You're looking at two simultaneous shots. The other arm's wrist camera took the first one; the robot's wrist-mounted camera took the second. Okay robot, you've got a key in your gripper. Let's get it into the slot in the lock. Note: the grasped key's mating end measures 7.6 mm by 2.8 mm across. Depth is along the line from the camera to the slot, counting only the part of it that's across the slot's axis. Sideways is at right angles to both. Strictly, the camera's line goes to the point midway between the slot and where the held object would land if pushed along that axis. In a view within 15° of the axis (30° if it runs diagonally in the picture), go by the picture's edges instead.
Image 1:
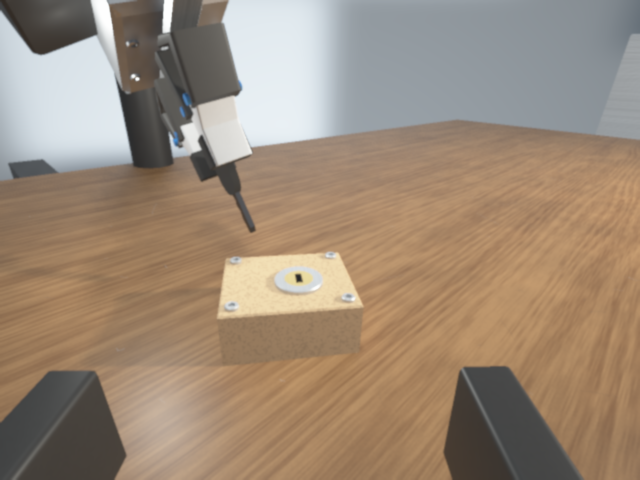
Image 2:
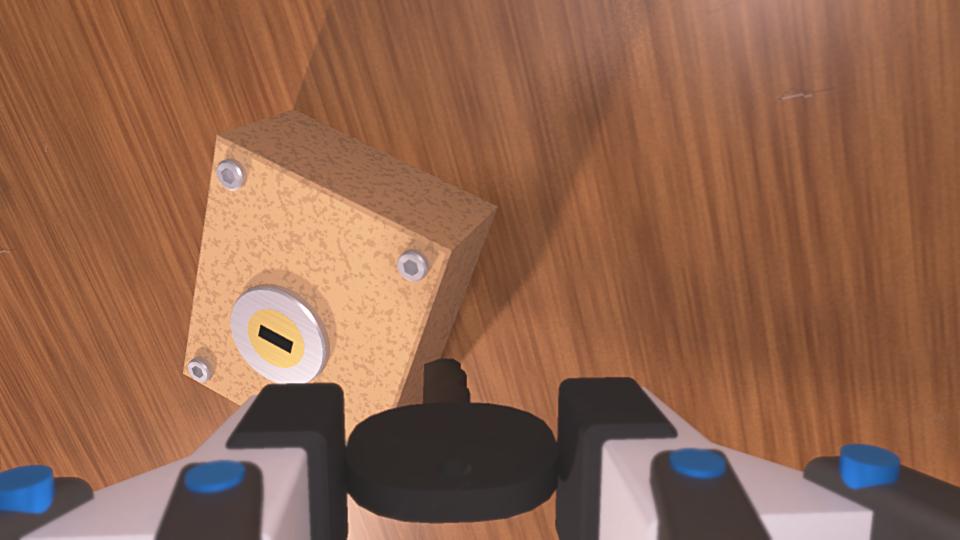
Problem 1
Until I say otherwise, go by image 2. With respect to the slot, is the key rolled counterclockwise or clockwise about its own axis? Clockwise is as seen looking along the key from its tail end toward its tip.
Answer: counterclockwise
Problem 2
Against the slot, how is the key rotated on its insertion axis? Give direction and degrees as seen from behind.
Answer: Anticlockwise 21°
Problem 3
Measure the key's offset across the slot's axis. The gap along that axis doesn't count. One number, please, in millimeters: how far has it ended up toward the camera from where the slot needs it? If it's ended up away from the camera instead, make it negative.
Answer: +33.3 mm
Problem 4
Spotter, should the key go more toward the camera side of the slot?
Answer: No
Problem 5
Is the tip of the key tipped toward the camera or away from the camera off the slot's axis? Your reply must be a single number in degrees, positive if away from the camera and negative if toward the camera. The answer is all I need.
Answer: +27
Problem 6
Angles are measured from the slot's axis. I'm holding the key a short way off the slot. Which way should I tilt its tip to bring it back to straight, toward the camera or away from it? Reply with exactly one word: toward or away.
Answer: toward
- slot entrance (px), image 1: (298, 278)
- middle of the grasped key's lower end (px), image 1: (253, 232)
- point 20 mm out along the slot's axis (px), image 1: (298, 239)
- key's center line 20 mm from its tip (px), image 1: (237, 197)
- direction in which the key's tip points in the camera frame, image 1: [0.38, 0.91, 0.18]
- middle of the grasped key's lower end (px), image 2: (446, 366)
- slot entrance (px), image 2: (275, 338)
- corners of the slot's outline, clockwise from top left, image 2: (260, 324), (293, 341), (290, 353), (258, 336)
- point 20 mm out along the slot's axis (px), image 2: (210, 390)
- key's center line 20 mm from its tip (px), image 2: (449, 408)
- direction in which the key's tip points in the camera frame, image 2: [-0.07, -0.18, 0.98]
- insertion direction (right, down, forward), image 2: [0.34, -0.39, 0.86]
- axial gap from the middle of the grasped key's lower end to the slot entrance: 8.3 mm
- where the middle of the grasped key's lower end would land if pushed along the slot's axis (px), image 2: (463, 343)
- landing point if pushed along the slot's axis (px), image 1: (253, 245)
